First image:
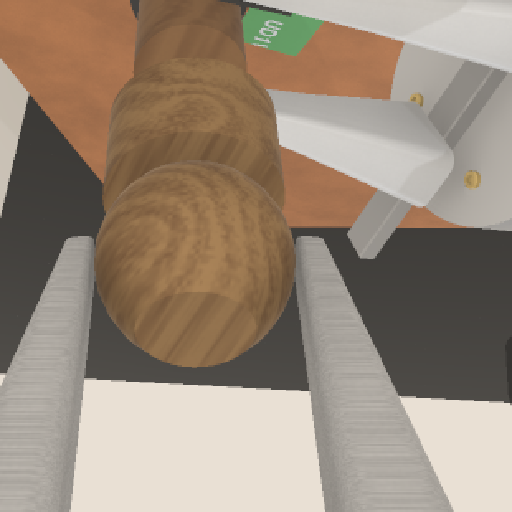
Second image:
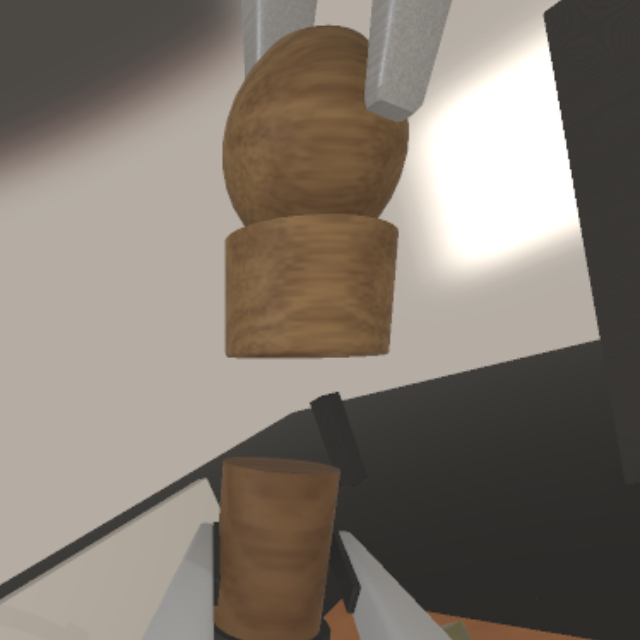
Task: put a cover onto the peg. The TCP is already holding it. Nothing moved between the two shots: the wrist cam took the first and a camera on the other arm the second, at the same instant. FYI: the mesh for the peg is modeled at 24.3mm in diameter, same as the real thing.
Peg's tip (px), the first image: [190, 74]
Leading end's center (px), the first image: [192, 123]
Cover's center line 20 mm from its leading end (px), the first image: [193, 197]
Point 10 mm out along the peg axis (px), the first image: [190, 100]
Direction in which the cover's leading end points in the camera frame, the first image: [0.00, -0.65, 0.76]
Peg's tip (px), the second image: [281, 464]
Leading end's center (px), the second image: [304, 355]
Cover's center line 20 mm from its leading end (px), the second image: [309, 244]
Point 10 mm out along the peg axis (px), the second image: [286, 415]
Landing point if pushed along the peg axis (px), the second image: [293, 465]
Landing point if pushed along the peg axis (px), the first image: [192, 63]
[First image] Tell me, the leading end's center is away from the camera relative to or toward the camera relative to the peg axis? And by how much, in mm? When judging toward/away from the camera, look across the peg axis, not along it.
2.7 mm toward
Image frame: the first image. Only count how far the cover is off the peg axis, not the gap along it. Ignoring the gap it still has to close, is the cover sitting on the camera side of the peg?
Yes
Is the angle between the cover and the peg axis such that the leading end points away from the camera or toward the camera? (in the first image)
Toward
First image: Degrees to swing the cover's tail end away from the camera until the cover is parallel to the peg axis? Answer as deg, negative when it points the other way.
-5
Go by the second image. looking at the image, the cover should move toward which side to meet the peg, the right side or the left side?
the left side
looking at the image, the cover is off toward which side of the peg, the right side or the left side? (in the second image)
the right side
